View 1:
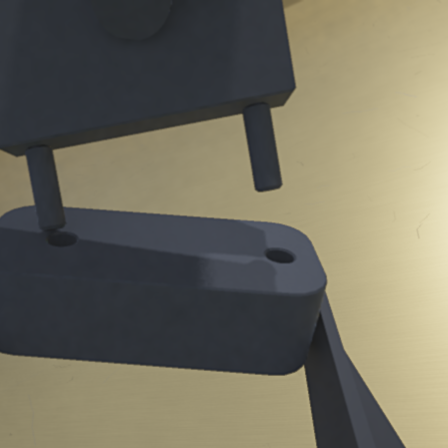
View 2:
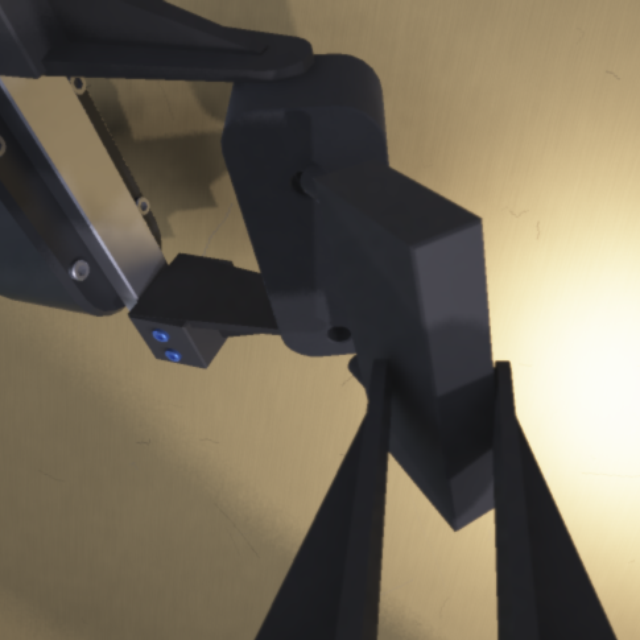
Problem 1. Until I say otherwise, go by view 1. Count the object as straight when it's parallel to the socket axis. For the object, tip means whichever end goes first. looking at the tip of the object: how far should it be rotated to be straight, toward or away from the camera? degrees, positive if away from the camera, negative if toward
+28°
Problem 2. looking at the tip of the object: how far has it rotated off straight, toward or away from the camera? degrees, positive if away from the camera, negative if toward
-28°
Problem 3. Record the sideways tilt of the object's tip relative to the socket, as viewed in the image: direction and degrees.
Right, 14°
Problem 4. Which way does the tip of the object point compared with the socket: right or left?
Right
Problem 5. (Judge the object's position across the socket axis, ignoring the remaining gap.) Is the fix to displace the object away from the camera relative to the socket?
No
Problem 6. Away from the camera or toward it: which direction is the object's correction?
Toward the camera.
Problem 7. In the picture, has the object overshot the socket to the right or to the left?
It has overshot to the left.
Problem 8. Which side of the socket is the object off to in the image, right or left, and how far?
Left, 2.6 mm
